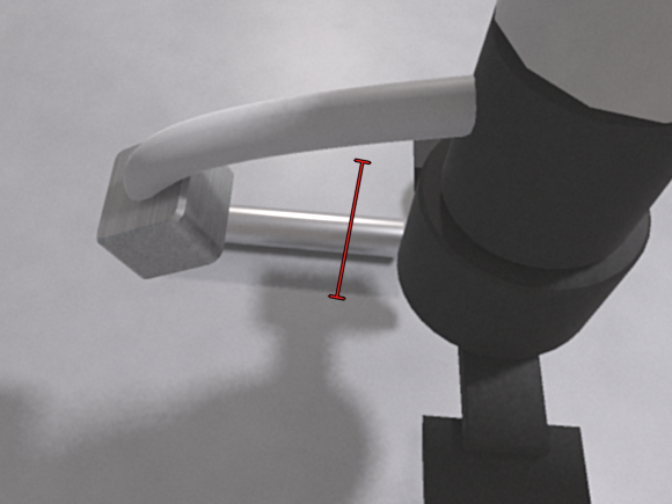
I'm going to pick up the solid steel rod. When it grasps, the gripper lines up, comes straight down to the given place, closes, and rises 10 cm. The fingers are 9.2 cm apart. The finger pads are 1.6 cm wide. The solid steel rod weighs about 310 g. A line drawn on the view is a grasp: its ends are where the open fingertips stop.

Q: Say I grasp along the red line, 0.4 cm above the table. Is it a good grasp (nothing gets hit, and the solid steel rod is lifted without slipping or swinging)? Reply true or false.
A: true
